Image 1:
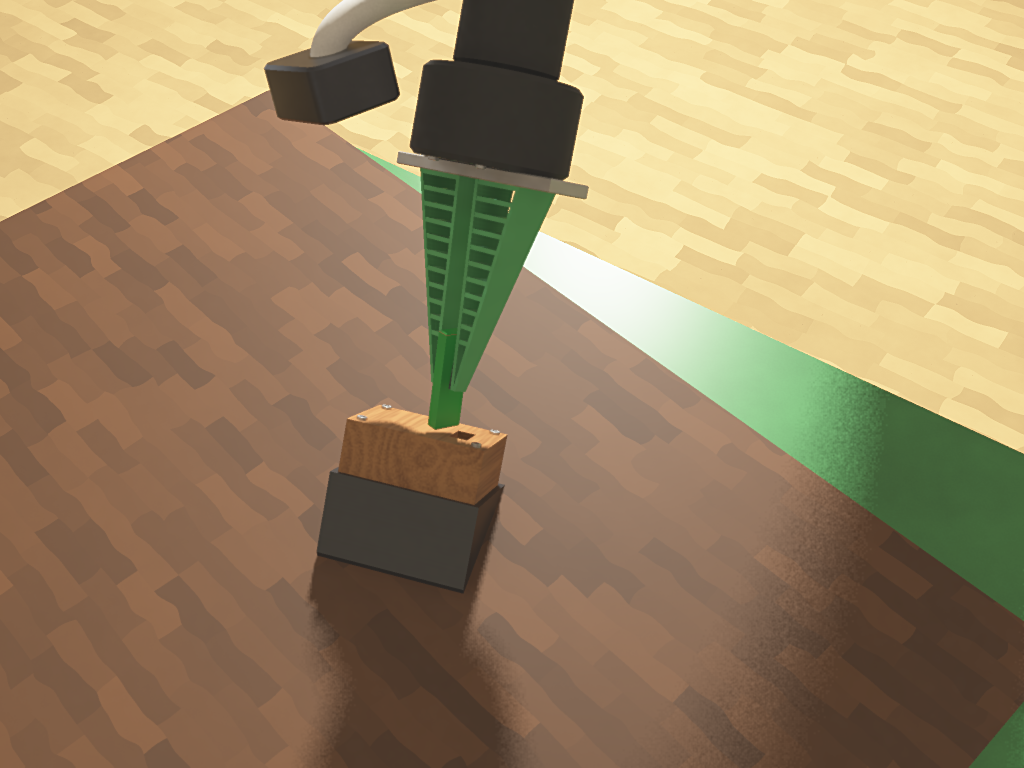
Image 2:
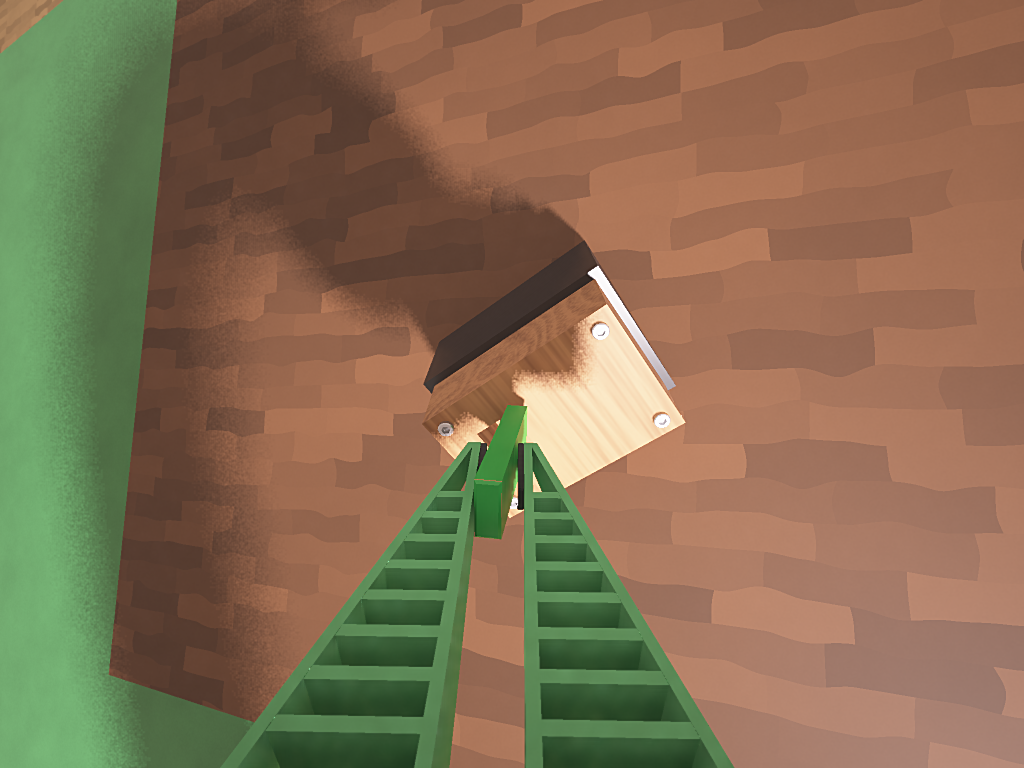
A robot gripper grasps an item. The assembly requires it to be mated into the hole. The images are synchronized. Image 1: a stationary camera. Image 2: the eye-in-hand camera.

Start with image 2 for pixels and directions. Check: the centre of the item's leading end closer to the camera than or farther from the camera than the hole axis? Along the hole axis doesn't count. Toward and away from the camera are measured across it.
Closer
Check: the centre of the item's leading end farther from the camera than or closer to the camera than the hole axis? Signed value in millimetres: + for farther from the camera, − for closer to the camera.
-10
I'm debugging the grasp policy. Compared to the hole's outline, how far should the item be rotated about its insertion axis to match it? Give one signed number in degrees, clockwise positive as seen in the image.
-36°
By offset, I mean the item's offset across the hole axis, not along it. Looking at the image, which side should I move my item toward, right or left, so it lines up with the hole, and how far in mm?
Left, 4 mm
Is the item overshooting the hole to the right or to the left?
right
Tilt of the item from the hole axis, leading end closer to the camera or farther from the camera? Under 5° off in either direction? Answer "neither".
Farther
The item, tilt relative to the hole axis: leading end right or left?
Right
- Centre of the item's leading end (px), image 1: [443, 425]
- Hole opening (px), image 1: [462, 435]
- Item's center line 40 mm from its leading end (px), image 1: [453, 347]
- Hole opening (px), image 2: [504, 445]
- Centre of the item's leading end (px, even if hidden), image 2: [517, 426]
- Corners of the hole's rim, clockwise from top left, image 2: [476, 434], [499, 419], [531, 456], [508, 469]
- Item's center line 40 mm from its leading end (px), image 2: [494, 491]
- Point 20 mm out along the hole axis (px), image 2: [502, 485]
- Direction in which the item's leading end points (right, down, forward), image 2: [0.14, -0.30, 0.94]
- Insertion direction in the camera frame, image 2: [0.02, -0.46, 0.89]
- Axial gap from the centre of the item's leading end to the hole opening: 4 mm
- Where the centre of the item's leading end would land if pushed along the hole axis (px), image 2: [517, 420]
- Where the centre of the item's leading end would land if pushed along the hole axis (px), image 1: [441, 433]
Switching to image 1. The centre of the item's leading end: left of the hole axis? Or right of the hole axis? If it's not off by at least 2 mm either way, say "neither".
Left
